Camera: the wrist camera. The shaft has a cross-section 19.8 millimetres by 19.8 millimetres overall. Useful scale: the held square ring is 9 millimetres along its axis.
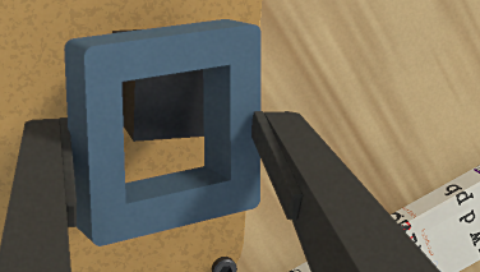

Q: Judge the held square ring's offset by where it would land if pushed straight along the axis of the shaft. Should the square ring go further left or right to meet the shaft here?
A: right
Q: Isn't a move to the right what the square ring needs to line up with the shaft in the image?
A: Yes
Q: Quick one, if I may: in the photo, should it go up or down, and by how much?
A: Up, 1.2 mm
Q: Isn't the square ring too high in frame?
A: No
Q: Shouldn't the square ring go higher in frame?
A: Yes
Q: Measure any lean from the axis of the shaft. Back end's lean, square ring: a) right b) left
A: a
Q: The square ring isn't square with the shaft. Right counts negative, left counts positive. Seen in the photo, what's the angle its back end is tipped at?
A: -13°
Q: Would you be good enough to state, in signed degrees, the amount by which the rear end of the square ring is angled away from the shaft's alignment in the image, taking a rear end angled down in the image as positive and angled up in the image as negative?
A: -6°
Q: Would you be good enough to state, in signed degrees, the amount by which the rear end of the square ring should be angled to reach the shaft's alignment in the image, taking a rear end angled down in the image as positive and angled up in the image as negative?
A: +6°
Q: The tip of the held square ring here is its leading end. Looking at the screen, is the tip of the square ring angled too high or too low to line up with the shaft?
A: Too low
